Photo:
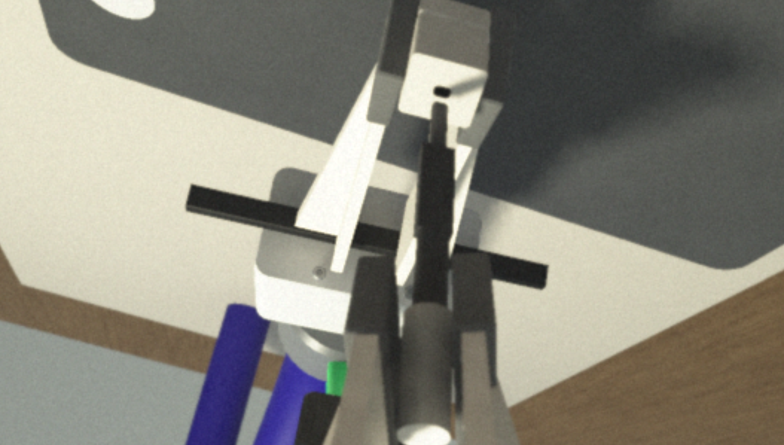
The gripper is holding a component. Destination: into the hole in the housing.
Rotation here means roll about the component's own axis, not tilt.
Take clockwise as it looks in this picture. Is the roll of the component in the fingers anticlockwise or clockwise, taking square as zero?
Clockwise

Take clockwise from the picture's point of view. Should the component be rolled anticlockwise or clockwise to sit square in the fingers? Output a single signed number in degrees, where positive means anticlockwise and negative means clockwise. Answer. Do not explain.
+16.8

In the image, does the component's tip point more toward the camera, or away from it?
Away
